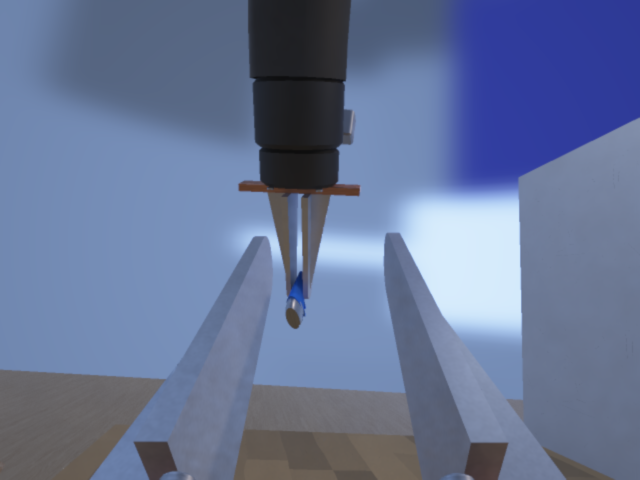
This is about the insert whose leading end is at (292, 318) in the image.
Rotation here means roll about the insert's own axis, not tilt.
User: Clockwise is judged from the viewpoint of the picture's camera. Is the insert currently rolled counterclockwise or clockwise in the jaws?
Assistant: Counterclockwise
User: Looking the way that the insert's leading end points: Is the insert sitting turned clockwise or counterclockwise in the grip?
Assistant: Clockwise
